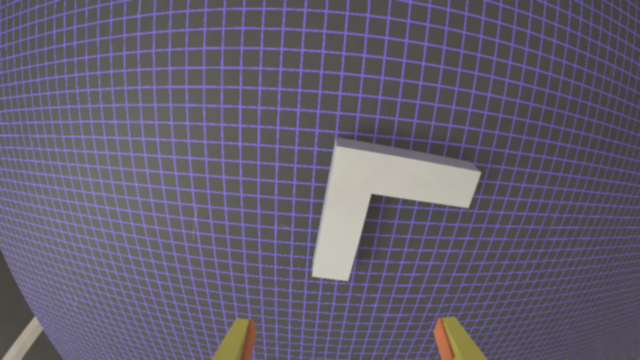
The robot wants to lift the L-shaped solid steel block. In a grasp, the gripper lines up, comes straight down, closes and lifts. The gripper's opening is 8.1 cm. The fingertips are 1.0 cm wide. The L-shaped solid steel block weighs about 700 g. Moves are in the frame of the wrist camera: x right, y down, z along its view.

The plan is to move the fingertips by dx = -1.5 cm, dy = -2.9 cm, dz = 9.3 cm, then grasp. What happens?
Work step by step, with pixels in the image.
Open fingertips: [258, 230] and [372, 231]
Their height above the table: 1.2 cm
Way in: clear.
The fingers overlap it by 0.8 cm from their tips.
Width at the pads: 3.1 cm
Once gripped, the pads press on it about 20° from head-on.
Weight: about 700 g
Center of mass: [376, 199], 3.5 cm horizontally from the middle of where it's gripped
That's more twist than the pads can resist.
Answer: It swings in the fingers, since they grip too far from its center of mass.

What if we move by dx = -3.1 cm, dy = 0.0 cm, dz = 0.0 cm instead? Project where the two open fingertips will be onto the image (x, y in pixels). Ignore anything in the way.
[190, 320] and [368, 329]

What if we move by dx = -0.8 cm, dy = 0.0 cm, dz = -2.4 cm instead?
[221, 351] and [435, 352]

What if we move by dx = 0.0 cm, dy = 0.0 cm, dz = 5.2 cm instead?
[271, 288] and [407, 288]

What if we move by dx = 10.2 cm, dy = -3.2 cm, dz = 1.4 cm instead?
[467, 246] and [580, 237]

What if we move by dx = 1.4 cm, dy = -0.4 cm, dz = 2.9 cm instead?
[292, 296] and [442, 293]

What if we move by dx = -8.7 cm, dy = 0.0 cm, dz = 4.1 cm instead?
[136, 282] and [258, 296]

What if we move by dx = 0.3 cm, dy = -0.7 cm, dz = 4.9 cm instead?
[275, 279] and [413, 278]
